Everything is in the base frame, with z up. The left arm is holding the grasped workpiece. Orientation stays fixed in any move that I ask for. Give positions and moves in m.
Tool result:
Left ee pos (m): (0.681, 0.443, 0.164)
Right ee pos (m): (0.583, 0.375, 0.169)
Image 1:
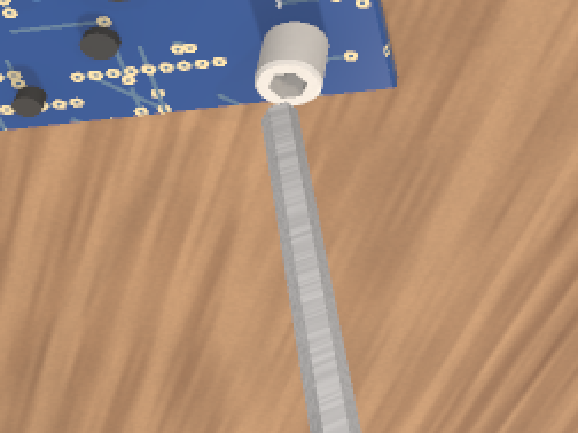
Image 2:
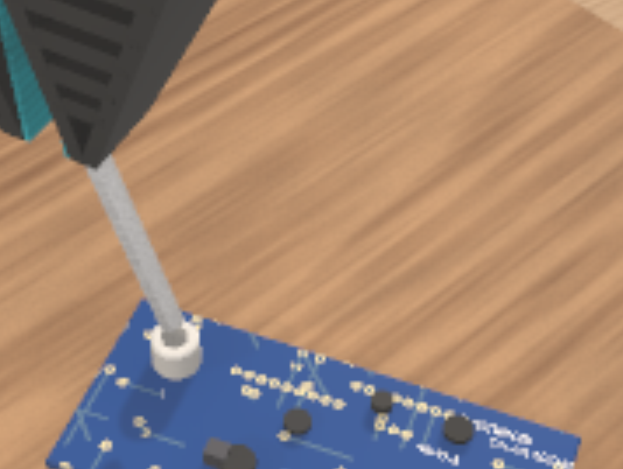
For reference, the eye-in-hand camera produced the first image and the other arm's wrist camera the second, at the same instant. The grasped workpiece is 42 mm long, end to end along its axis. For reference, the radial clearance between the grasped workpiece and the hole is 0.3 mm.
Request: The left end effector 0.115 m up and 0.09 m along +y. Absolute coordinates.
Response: (0.681, 0.533, 0.279)

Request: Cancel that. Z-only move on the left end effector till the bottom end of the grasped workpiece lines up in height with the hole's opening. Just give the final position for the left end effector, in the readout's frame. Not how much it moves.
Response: (0.681, 0.443, 0.160)
